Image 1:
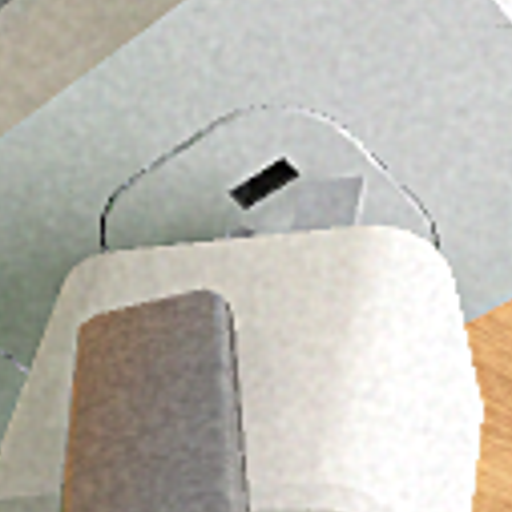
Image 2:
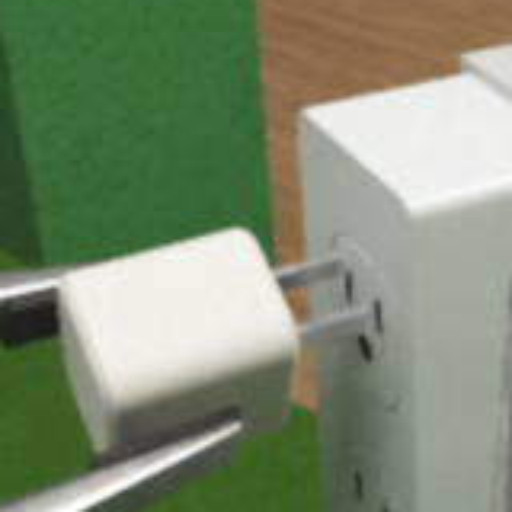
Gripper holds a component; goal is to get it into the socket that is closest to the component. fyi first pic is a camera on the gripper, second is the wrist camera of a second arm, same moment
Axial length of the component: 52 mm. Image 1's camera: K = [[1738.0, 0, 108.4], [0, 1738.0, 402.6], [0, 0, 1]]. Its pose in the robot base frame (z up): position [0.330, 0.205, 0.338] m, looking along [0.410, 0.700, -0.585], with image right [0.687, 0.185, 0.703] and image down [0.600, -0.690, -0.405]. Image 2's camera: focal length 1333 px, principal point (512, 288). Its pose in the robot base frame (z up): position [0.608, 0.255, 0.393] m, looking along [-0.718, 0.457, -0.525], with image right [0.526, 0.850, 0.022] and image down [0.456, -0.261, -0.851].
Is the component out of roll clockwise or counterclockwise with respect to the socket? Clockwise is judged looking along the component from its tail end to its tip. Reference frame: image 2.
Clockwise

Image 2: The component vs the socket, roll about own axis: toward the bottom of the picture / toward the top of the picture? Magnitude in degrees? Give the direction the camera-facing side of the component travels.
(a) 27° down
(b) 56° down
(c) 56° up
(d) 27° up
a

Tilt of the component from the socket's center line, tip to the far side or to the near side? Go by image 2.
Near side

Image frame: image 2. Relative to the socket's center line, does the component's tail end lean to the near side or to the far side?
Far side

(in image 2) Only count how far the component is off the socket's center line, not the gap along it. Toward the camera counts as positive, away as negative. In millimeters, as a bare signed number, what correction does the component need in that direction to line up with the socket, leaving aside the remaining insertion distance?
-2.9
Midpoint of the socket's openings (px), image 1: (266, 245)
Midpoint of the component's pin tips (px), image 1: (300, 237)
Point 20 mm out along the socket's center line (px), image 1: (241, 373)
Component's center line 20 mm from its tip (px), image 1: (268, 367)
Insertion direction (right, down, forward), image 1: [0.19, -0.69, 0.70]
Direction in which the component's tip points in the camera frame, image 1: [0.23, -0.68, 0.69]
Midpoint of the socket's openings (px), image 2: (364, 323)
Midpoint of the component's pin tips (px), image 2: (350, 304)
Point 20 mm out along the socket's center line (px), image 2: (269, 352)
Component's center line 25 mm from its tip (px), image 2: (227, 341)
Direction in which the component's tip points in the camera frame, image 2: [0.87, -0.27, 0.42]
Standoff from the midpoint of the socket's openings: 2.7 mm
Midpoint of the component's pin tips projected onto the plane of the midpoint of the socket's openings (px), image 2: (362, 300)
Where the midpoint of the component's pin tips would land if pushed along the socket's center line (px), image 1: (303, 221)
